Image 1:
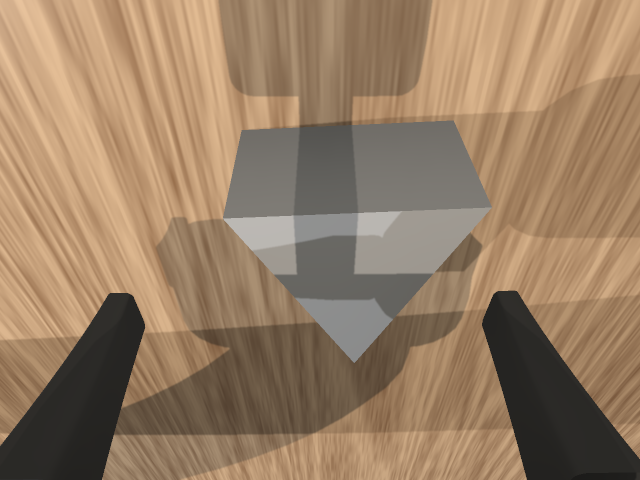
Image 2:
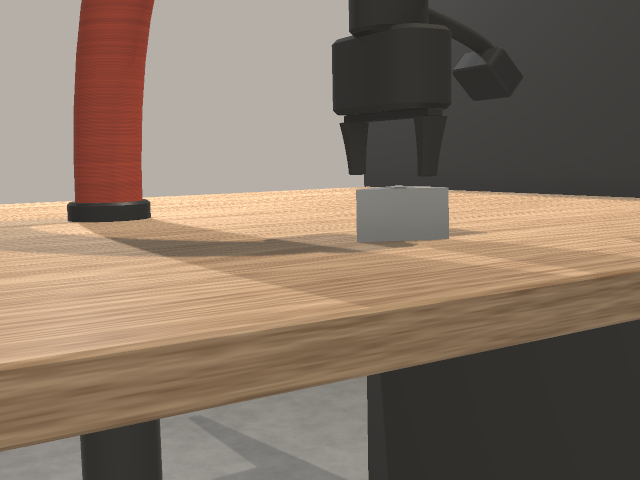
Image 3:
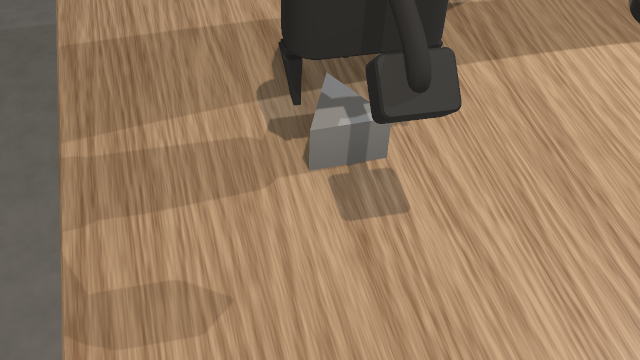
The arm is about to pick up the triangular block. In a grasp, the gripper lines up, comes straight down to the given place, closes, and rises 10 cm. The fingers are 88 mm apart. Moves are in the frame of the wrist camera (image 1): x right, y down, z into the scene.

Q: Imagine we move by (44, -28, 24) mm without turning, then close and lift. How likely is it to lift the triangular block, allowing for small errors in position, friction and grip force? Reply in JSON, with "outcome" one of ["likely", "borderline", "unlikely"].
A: {"outcome": "unlikely"}

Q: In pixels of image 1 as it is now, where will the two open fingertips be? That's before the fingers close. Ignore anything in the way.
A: (316, 204) and (602, 203)

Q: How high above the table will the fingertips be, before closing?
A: 12 mm

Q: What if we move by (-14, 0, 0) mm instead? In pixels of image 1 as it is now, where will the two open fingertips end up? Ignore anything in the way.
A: (82, 309) and (431, 307)
